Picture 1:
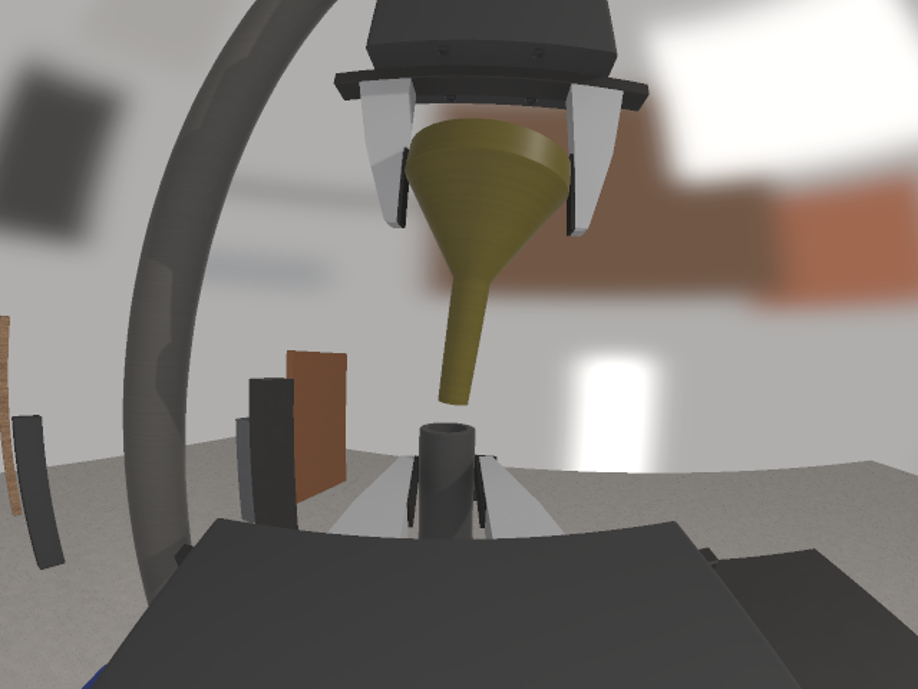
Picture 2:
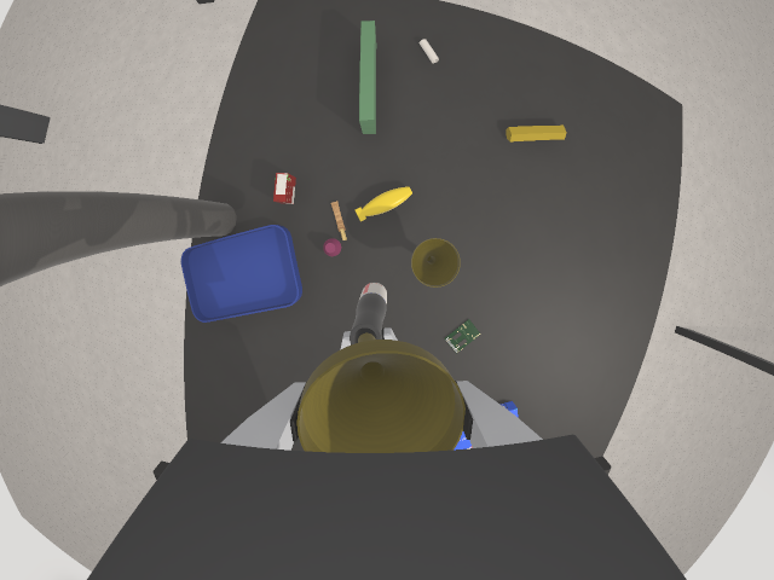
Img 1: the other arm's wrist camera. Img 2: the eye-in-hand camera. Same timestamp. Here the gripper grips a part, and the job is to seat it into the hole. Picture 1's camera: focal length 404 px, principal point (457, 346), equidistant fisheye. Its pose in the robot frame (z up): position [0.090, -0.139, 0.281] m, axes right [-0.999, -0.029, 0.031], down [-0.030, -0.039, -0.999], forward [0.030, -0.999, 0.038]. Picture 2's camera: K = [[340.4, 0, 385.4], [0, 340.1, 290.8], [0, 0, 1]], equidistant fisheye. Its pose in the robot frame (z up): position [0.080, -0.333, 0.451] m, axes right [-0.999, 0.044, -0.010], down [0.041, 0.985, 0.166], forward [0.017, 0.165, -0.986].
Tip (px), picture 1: (452, 402)
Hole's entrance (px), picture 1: (447, 427)
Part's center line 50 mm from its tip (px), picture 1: (475, 255)
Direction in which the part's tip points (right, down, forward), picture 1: [-0.15, 0.99, 0.01]
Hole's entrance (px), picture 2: (365, 338)
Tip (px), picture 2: (366, 341)
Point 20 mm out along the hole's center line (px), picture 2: (362, 351)
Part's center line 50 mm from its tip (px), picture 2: (374, 381)
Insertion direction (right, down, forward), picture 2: [0.01, -0.22, 0.98]
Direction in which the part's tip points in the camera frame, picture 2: [-0.12, -0.21, 0.97]
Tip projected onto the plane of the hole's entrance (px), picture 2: (367, 336)
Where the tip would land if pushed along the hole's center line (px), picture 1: (452, 427)

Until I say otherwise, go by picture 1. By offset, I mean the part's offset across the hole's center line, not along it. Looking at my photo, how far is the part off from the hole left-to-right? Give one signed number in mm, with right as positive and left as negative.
+2 mm

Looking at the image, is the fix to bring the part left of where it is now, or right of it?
The fix is to bring it left.

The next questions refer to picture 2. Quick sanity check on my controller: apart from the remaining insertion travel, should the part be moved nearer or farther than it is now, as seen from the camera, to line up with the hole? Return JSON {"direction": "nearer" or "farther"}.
{"direction": "farther"}

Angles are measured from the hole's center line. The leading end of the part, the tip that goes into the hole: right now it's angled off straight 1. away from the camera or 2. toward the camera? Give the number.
1

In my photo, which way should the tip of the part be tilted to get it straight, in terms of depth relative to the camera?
Toward the camera
